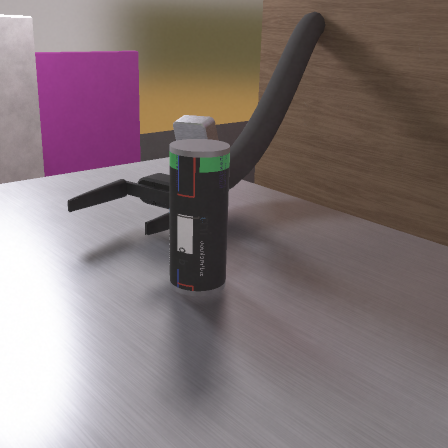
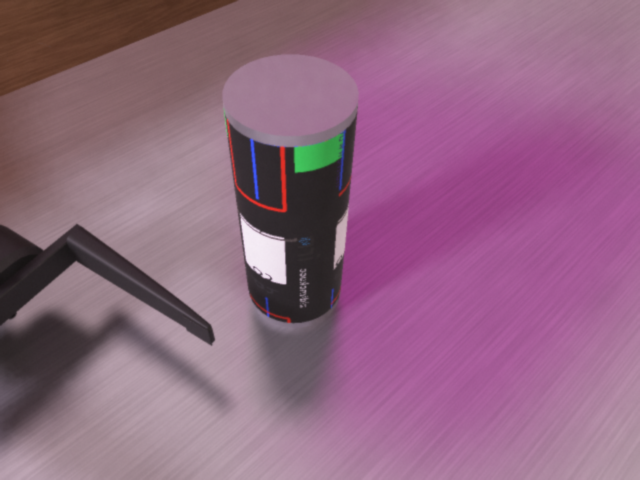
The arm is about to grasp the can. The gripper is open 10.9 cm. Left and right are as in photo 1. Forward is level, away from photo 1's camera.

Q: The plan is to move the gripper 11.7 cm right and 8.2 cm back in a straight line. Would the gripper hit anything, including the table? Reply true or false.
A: true
